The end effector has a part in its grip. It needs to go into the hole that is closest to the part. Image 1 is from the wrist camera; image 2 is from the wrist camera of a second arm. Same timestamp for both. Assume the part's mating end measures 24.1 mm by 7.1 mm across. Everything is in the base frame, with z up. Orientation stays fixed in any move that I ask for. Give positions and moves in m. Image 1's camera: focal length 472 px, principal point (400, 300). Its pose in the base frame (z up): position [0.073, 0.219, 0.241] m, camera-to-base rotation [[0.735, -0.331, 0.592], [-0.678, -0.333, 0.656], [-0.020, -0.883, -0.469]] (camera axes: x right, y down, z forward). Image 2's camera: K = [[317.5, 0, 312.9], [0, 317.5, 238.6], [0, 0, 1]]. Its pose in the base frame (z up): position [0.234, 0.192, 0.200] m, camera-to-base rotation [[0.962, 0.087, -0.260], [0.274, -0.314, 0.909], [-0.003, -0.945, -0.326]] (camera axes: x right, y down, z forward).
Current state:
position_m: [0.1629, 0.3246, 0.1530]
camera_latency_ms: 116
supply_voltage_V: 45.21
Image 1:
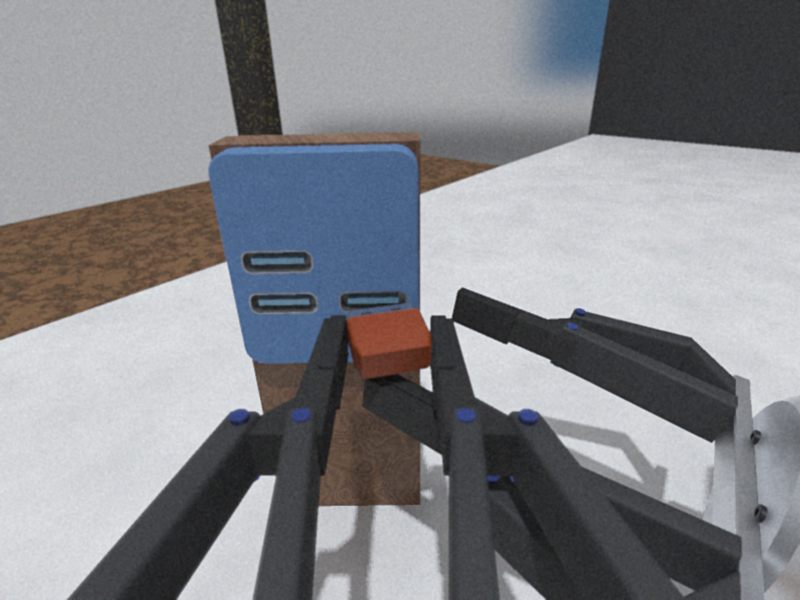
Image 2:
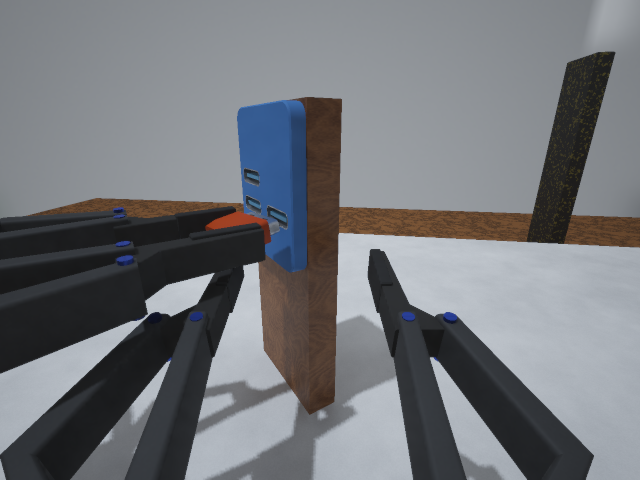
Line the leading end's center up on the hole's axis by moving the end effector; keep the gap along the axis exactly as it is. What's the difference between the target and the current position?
[-0.0021, 0.0019, 0.0008]
